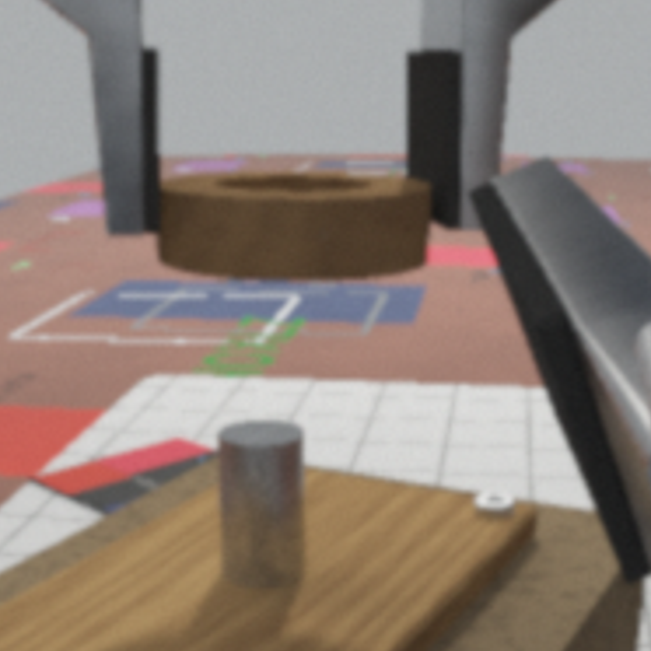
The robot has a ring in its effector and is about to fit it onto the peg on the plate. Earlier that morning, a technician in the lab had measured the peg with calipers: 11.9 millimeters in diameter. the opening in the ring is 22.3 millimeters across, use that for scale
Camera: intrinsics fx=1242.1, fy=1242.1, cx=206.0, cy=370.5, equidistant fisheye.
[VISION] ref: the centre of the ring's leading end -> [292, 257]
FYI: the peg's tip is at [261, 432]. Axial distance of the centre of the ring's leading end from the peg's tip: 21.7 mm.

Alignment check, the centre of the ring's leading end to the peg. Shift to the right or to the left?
left
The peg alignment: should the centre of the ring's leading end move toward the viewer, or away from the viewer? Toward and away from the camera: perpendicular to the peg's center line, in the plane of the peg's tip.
toward
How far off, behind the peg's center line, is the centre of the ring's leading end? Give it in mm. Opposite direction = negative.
12.9
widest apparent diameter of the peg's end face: 87 px
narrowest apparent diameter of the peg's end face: 26 px
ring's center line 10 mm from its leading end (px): [293, 187]
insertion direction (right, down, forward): [0.03, 0.97, 0.25]
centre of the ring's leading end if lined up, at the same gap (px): [258, 274]
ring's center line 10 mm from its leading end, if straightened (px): [291, 187]
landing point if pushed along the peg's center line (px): [294, 405]
